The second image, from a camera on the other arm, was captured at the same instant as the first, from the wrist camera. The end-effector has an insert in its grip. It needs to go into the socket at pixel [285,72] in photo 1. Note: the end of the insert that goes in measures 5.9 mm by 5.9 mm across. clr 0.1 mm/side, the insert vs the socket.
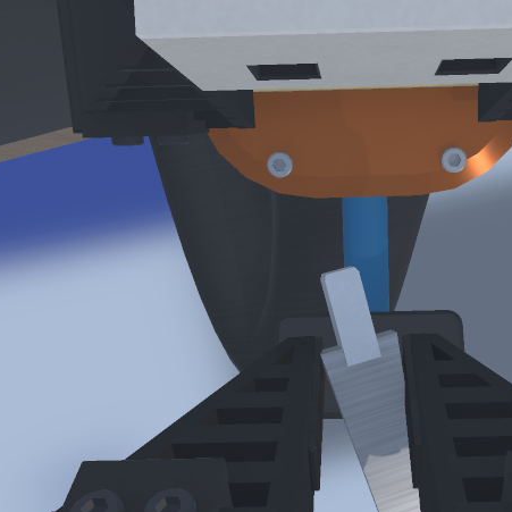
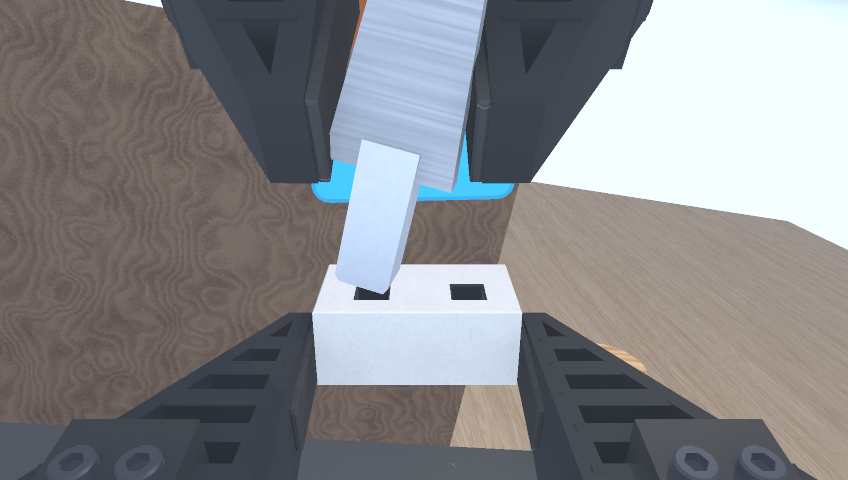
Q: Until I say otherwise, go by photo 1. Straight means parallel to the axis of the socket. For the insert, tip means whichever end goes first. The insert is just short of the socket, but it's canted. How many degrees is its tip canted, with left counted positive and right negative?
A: +13°
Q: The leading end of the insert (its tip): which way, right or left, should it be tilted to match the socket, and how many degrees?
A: Right, 13°
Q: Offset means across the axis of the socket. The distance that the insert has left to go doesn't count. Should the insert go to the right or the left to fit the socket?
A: It should go to the left.
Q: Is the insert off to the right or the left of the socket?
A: It's off to the right.
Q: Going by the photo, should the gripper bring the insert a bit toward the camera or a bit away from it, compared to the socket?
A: A bit toward the camera, 42.9 mm.
